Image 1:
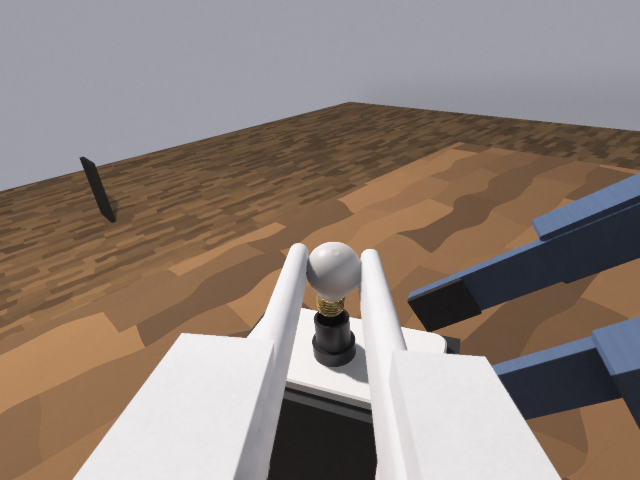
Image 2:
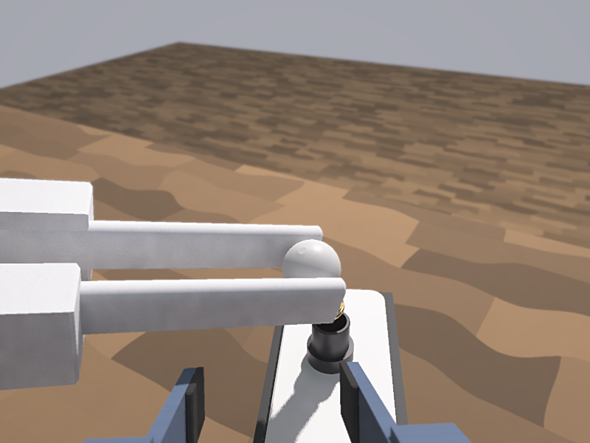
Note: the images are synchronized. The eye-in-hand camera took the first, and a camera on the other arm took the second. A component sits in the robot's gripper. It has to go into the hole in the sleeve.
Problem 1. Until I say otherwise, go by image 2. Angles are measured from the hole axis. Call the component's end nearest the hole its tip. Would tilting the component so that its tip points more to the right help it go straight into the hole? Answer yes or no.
no
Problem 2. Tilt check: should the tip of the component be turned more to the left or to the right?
left
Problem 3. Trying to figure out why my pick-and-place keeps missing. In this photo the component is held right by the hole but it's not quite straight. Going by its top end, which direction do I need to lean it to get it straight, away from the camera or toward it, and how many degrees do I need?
Away from the camera, 14°
